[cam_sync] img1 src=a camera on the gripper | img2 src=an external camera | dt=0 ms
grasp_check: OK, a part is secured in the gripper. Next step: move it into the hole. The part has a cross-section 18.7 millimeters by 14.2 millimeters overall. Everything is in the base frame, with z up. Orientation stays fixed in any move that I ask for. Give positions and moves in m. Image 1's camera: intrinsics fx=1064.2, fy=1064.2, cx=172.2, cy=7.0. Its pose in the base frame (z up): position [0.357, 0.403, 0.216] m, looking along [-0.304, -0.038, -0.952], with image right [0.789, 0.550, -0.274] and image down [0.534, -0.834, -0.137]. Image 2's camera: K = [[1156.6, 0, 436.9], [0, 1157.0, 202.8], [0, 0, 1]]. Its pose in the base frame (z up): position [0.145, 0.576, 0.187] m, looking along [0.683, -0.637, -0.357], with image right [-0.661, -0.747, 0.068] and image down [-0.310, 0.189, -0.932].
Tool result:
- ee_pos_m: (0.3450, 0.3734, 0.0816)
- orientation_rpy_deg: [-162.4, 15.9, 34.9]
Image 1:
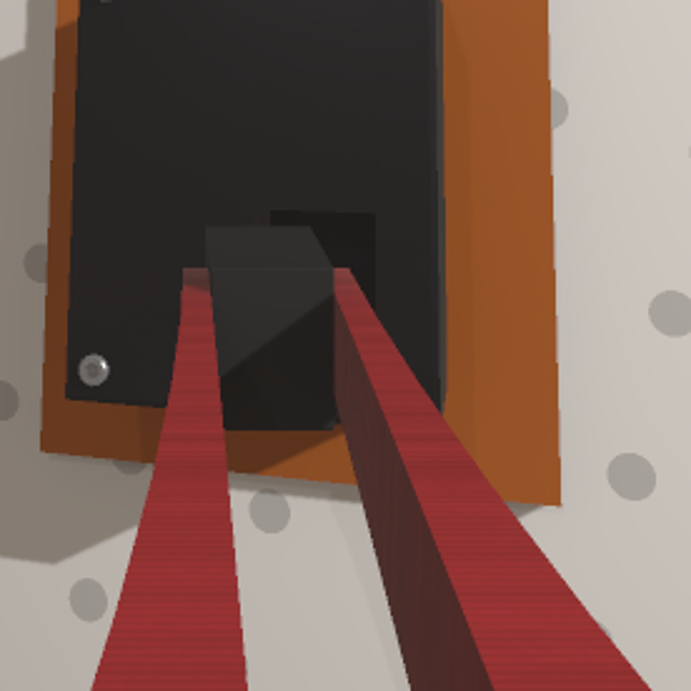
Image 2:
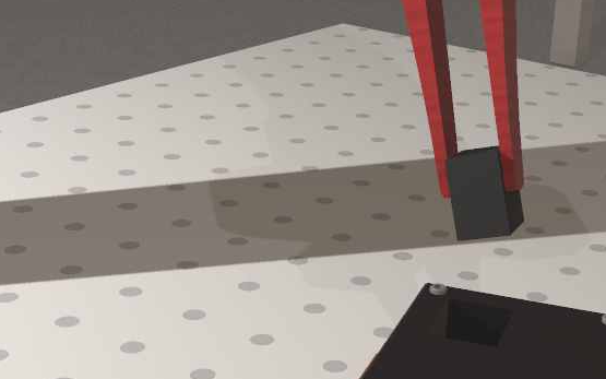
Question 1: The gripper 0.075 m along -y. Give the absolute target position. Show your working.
Now at (0.3450, 0.3734, 0.0816)
Move by (0.0000, -0.0750, 0.0000)
x: 0.3450 + 0.0000 = 0.3450
y: 0.3734 - 0.0750 = 0.2984
z: 0.0816 + 0.0000 = 0.0816
Final answer: (0.3450, 0.2984, 0.0816)
